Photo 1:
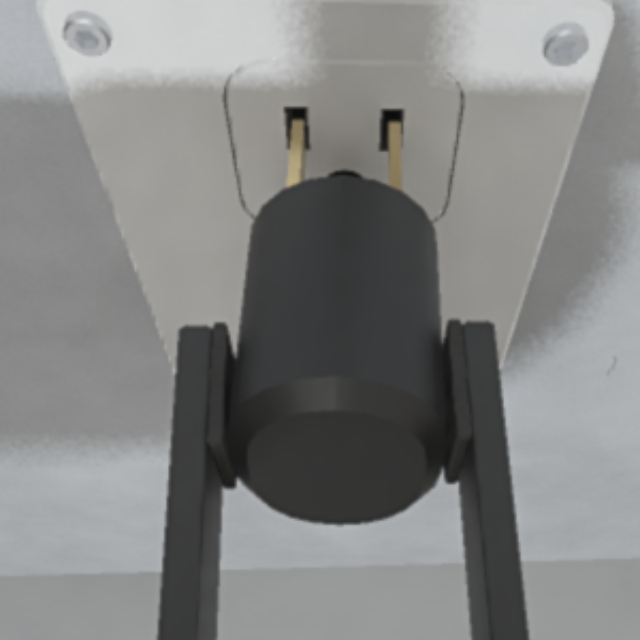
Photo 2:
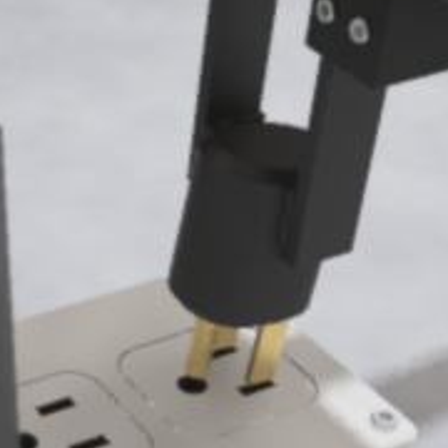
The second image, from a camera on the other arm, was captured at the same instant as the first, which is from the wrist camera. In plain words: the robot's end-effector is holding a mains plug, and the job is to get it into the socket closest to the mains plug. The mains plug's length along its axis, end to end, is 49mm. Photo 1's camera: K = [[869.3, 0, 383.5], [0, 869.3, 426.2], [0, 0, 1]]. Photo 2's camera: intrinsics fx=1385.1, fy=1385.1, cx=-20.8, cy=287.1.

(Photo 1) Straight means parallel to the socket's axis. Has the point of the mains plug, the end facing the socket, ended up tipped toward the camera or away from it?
Away from it
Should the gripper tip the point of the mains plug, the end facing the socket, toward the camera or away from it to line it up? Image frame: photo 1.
Toward the camera
